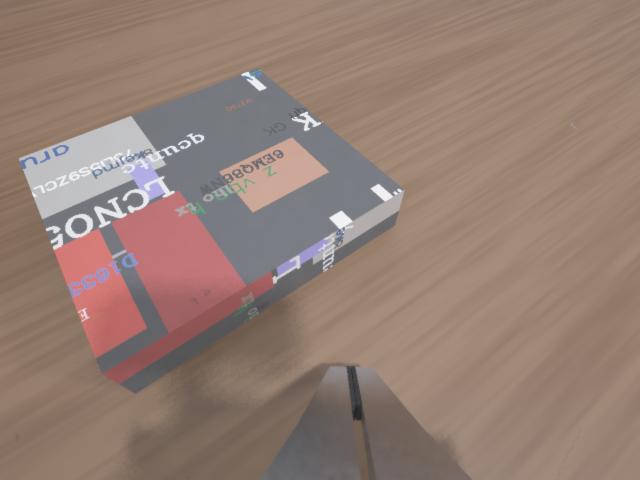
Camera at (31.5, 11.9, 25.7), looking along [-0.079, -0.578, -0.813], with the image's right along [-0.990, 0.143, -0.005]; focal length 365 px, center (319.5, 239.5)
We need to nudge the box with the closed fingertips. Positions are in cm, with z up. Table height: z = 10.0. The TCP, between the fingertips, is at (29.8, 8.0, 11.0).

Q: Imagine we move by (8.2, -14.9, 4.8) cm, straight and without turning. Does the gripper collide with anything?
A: Yes
